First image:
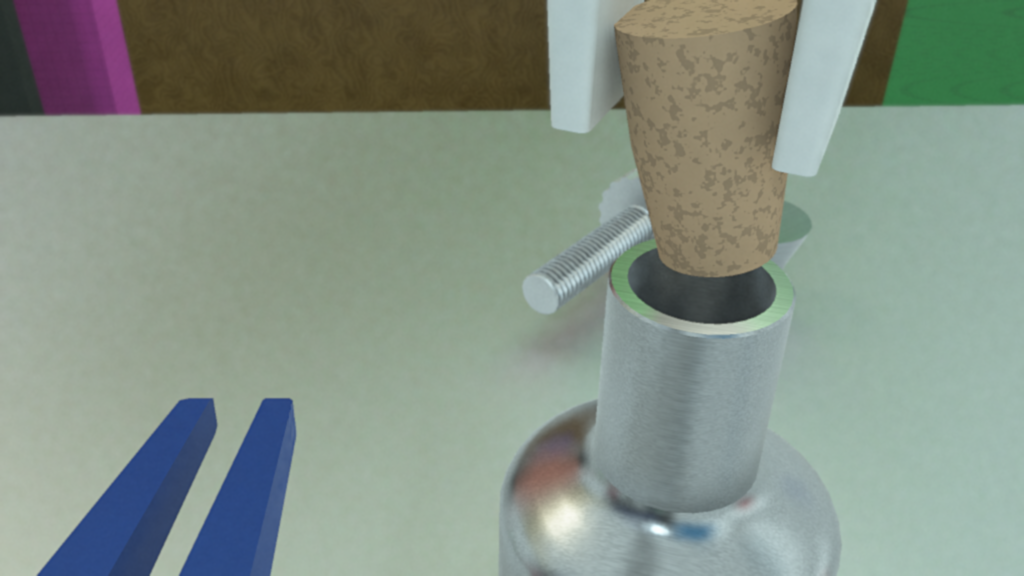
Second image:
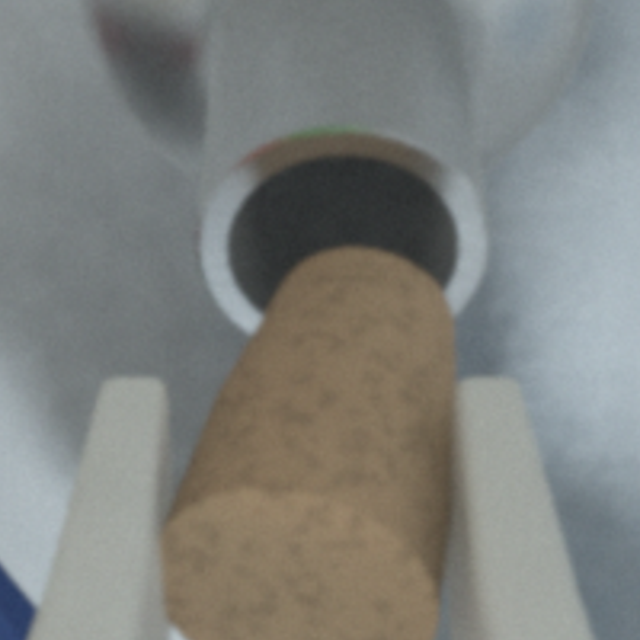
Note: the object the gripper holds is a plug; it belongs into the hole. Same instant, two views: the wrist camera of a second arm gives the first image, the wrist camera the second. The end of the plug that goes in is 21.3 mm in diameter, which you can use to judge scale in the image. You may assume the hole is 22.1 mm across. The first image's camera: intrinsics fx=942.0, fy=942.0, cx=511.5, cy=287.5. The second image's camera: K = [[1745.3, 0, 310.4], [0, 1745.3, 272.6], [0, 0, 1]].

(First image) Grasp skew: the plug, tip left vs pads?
No
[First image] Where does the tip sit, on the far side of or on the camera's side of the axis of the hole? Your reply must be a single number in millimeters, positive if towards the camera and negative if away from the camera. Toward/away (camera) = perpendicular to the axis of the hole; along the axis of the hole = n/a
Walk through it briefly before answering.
The first image: tip at (717, 248), hole at (701, 281)
The second image: tip at (364, 320), hole at (343, 251)
Let g be the gap along the axis, d the offset away from the first image's camera, and s the offset to the right in the first image
s ≈ 1.5 mm
In the first image it looks 5.0 mm out along the axis: 0.85 g + 0.53 d = 5.0
In the second image it looks 6.4 mm out along the axis: 0.6 g - 0.79 d - 0.1 s = 6.4
Solving: g = 7.5 mm, d = -2.6 mm
Final answer: 2.6
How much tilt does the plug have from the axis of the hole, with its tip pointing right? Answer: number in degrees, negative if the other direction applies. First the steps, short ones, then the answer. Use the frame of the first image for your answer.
Tip at (717, 248)
30 mm back along its center line: (705, 41)
If it were straight, that would be at (749, 43)
The difference has a component of 44.6 px left
At about 8.05 px/mm, that's 44.6 / 8.05 = 5.5 mm
Its rear end leans asin(5.5 / 30) = 11° that way, so its tip points right
Final answer: 11
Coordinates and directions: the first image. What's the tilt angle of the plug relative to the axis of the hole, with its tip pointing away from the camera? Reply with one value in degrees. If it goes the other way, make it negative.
-2
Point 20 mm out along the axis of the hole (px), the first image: (719, 160)
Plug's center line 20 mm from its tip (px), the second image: (325, 471)
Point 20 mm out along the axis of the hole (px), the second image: (346, 392)
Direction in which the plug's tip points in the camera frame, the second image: [0.19, -0.60, 0.78]
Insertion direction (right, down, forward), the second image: [0.00, -0.61, 0.79]
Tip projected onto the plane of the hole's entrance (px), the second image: (362, 270)
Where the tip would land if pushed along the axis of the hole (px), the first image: (710, 291)
